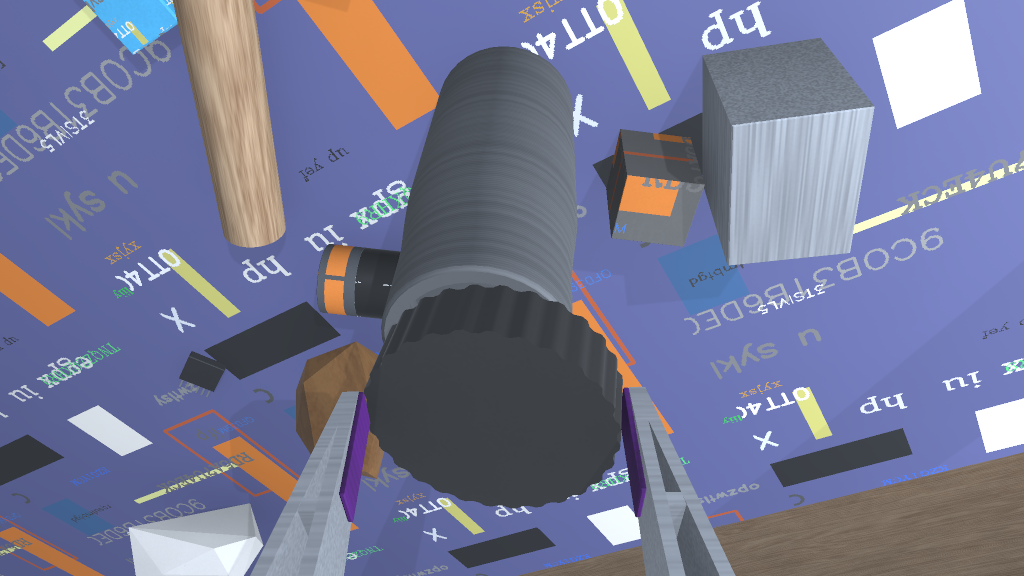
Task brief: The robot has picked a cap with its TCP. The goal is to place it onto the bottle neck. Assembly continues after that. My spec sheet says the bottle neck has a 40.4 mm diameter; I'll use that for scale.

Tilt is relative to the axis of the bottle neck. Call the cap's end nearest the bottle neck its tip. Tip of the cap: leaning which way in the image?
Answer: Right

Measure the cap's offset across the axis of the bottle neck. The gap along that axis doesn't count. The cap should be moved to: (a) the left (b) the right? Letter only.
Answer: a

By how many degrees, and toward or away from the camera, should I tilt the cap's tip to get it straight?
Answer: 2 degrees, toward the camera.

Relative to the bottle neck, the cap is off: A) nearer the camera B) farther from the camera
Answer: A
